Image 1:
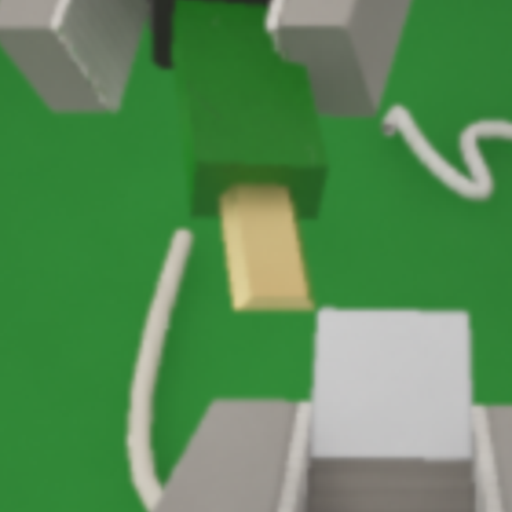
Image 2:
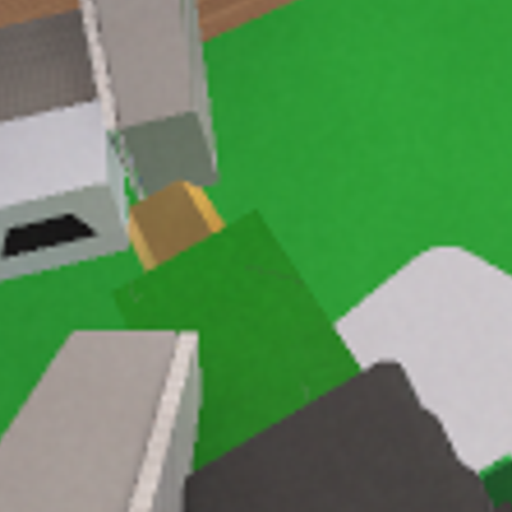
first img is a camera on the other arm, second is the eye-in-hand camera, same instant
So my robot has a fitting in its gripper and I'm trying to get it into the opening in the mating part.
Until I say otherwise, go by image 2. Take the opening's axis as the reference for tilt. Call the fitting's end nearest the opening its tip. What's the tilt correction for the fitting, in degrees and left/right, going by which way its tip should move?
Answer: 11° right
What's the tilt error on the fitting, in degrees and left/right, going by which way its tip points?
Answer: 11° left
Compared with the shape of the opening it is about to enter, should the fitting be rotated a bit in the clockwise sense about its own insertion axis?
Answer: Yes
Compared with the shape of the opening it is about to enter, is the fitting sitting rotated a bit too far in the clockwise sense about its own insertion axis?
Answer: No
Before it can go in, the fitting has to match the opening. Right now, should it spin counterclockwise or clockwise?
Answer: clockwise
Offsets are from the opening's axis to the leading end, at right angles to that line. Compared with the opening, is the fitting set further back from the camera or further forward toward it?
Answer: Further forward
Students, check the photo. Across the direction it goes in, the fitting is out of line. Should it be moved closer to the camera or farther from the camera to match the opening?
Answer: Farther
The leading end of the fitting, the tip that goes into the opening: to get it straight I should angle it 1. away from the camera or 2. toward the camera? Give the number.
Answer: 2
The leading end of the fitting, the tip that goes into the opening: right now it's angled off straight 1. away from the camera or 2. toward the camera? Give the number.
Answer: 1
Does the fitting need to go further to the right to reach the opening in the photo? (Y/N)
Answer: N
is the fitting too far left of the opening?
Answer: no
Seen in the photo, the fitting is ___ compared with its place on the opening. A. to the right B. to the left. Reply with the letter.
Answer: A
